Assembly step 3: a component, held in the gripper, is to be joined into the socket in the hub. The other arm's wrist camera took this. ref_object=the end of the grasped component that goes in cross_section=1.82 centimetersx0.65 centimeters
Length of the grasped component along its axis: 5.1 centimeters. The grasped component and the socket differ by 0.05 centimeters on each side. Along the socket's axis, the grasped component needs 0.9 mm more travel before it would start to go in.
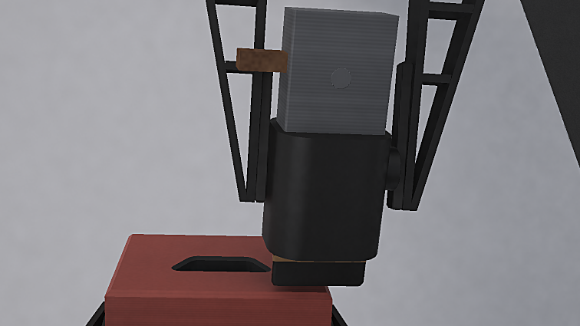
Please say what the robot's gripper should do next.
Roll the component 5° clockwise, as seen from its tail end. Move the component 19 mm left and 9 mm farther from the camera. Then push it straight in.
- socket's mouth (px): [221, 263]
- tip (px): [314, 279]
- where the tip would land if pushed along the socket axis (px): [314, 283]
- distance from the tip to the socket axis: 21 mm
